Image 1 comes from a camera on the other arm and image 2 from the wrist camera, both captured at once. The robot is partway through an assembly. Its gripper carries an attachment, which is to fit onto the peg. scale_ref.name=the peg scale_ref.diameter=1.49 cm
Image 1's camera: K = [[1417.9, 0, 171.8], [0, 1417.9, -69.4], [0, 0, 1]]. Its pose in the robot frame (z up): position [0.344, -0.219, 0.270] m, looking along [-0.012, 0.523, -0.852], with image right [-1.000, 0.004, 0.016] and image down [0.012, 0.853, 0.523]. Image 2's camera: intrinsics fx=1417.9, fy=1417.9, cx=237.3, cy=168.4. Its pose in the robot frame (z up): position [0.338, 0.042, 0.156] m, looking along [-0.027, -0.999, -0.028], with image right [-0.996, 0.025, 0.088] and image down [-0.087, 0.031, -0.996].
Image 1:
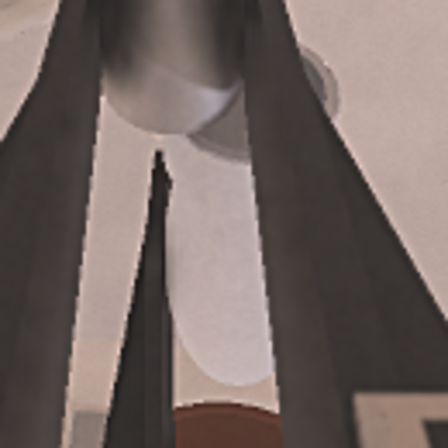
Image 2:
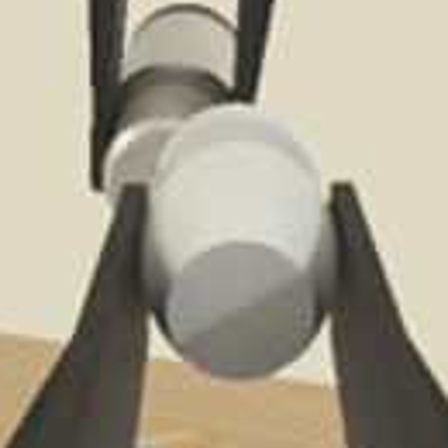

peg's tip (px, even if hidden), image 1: (172, 85)
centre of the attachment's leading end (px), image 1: (251, 92)
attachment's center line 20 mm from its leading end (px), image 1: (245, 207)
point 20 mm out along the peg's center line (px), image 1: (172, 195)
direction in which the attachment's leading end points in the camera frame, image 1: [0.00, -0.74, -0.67]
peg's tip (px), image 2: (164, 181)
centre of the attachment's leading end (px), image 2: (236, 183)
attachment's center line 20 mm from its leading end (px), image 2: (238, 226)
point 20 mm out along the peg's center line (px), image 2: (156, 230)
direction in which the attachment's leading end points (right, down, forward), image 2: [-0.01, -0.21, 0.98]
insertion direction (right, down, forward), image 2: [0.00, -0.25, 0.97]
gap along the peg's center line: 0.5 mm
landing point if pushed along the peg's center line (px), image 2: (236, 182)
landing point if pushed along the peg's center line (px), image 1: (251, 89)
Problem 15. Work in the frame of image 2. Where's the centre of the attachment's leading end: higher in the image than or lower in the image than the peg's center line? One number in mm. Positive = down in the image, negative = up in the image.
0.1
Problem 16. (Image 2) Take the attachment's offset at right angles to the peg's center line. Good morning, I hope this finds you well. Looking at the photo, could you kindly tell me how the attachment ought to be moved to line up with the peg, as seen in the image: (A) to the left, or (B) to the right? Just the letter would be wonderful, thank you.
A
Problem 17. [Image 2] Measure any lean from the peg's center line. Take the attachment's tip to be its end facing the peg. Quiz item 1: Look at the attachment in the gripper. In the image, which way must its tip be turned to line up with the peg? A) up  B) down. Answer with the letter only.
A
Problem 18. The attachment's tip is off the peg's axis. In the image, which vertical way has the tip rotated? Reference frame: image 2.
Down
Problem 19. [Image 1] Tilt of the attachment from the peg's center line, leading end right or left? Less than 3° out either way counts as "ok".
ok
